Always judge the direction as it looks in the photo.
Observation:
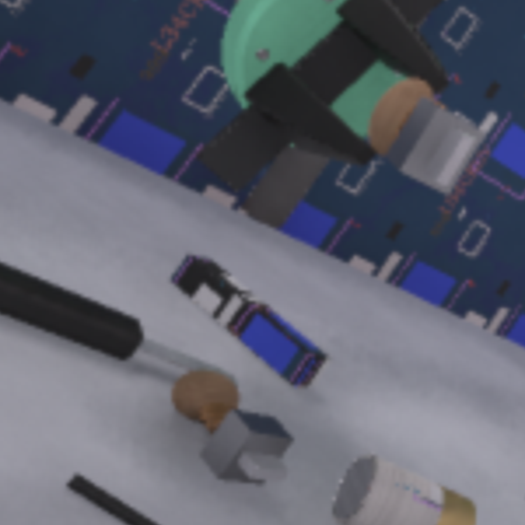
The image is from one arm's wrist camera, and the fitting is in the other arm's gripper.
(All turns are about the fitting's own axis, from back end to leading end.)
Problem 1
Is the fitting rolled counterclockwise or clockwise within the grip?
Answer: Counterclockwise
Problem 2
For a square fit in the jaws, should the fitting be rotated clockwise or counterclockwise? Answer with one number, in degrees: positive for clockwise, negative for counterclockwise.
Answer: 16
